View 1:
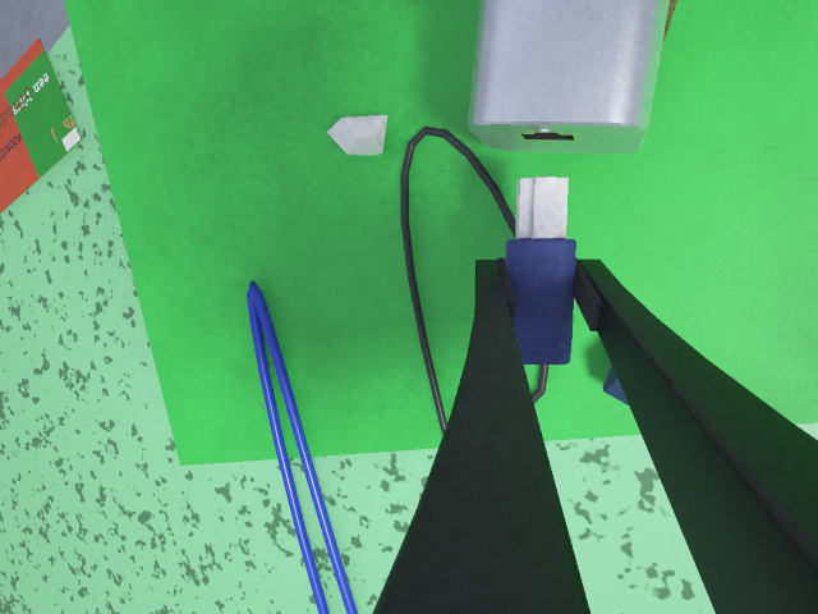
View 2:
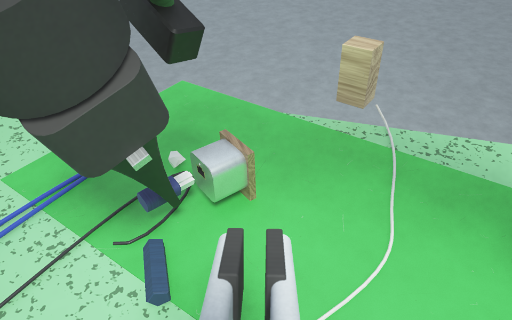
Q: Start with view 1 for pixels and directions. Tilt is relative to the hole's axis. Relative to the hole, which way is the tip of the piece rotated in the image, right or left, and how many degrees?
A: Left, 5.7 degrees
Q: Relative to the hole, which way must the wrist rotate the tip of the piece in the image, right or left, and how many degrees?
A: Right, 5.7 degrees
